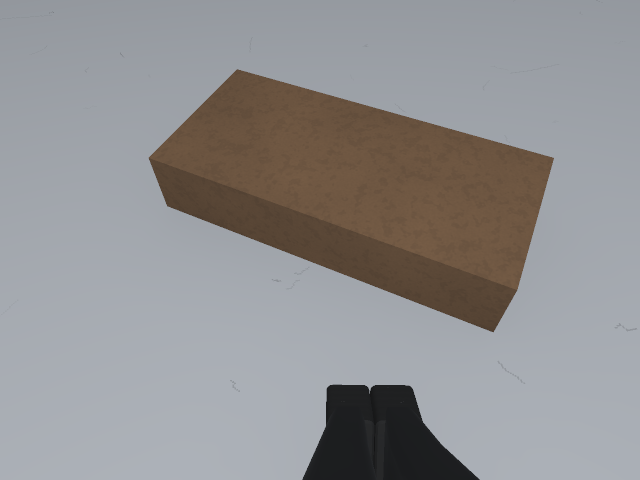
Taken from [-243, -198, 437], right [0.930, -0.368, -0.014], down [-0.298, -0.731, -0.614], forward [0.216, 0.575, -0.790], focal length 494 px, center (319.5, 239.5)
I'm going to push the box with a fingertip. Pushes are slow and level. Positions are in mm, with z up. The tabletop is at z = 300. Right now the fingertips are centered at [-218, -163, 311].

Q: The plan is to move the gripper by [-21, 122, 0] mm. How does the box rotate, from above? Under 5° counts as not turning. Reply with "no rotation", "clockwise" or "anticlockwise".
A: clockwise

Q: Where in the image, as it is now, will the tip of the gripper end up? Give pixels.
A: [183, 140]

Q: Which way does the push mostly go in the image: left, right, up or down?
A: up

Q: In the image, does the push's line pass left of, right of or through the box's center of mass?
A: Left of it

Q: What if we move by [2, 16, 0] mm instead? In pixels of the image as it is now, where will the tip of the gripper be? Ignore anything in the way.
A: [351, 358]
